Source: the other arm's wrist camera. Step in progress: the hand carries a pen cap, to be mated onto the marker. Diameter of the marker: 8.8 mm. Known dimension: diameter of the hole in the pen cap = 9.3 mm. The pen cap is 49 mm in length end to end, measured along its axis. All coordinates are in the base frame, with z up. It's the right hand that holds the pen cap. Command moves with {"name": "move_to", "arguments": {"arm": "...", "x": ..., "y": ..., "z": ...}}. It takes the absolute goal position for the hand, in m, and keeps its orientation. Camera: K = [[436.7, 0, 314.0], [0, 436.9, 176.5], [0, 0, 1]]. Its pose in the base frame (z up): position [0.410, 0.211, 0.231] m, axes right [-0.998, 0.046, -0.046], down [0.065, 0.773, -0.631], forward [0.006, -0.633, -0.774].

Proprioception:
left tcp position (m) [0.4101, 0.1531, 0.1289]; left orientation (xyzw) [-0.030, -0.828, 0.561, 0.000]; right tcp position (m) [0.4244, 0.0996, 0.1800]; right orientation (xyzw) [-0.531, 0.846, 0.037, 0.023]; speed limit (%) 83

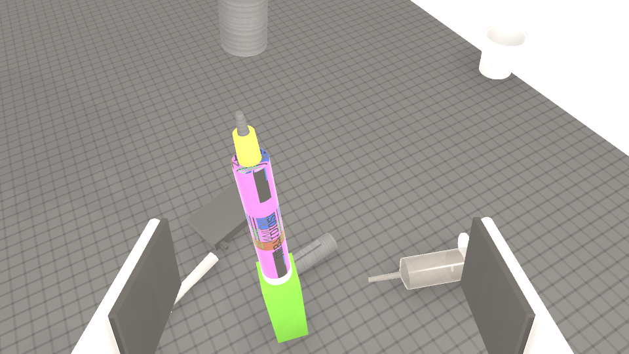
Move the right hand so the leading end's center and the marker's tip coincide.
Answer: {"name": "move_to", "arguments": {"arm": "right", "x": 0.4309, "y": 0.0992, "z": 0.1531}}
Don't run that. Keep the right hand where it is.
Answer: {"name": "move_to", "arguments": {"arm": "right", "x": 0.4244, "y": 0.0996, "z": 0.1800}}
